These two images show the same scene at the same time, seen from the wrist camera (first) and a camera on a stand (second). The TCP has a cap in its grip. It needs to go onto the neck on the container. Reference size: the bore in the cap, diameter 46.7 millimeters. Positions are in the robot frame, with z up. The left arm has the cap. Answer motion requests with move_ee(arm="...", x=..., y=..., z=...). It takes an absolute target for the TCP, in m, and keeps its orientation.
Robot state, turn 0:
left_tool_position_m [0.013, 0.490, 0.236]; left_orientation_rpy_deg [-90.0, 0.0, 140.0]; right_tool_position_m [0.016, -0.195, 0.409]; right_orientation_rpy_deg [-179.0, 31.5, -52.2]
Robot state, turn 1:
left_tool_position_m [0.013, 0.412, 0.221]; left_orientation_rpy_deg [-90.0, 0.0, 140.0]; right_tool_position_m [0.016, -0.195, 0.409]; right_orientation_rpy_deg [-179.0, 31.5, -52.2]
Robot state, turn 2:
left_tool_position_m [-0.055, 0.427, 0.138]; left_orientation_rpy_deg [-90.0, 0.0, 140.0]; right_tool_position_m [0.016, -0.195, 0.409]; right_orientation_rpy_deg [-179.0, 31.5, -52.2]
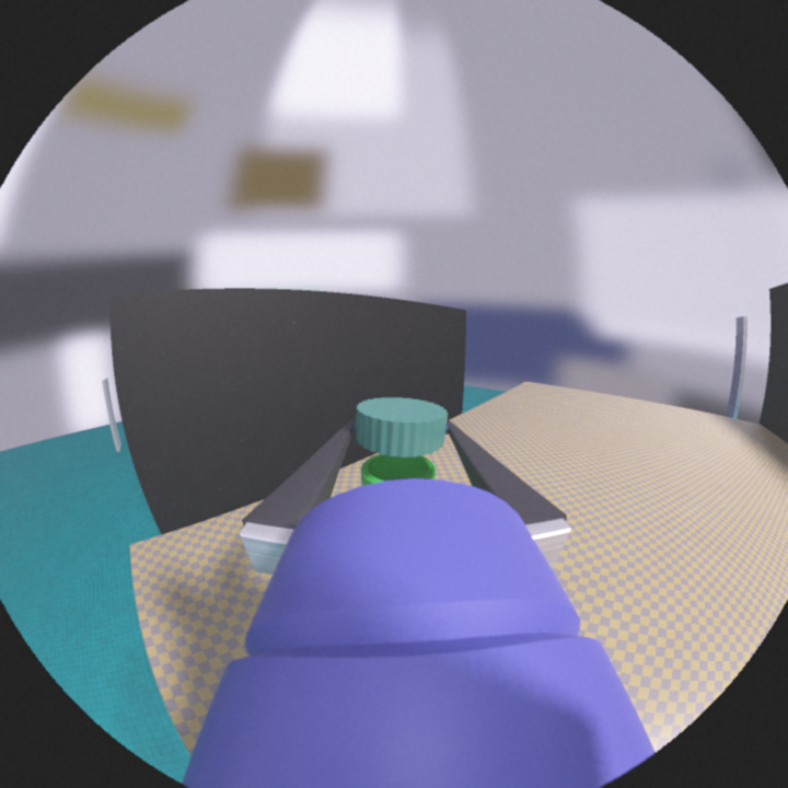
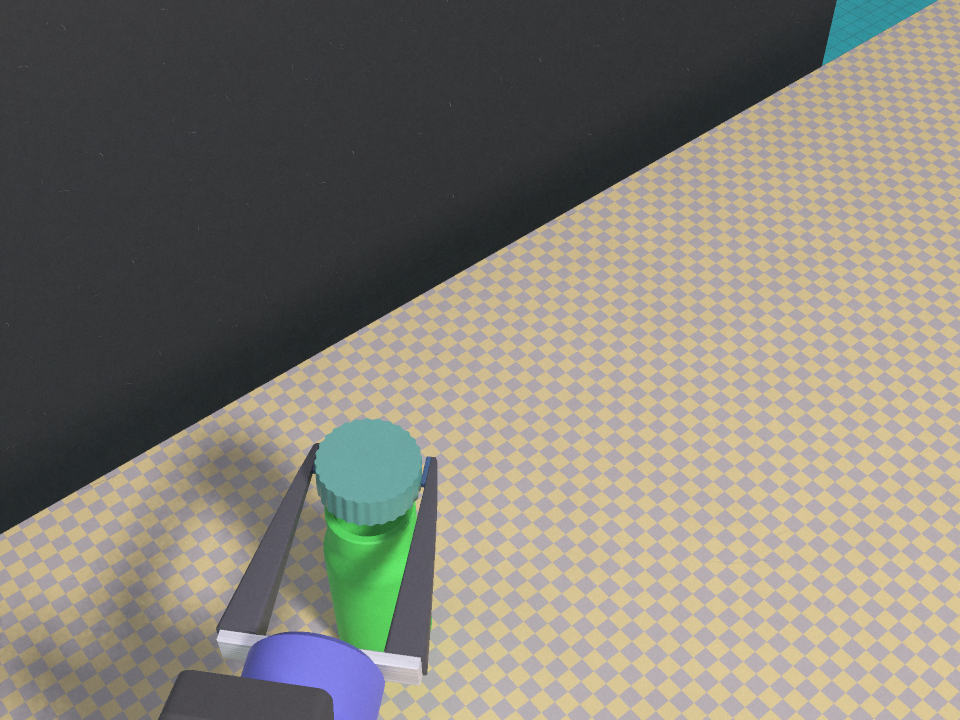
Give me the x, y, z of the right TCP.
[0.016, -0.195, 0.409]
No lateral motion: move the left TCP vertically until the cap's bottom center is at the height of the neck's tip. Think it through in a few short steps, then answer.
Now at [-0.055, 0.427, 0.138]
Move by [0.000, 0.000, -0.019]
x: -0.055 + 0.000 = -0.055
y: 0.427 + 0.000 = 0.427
z: 0.138 - 0.019 = 0.119
So: move_ee(arm="left", x=-0.055, y=0.427, z=0.119)
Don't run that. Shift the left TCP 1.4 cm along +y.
move_ee(arm="left", x=-0.055, y=0.441, z=0.138)
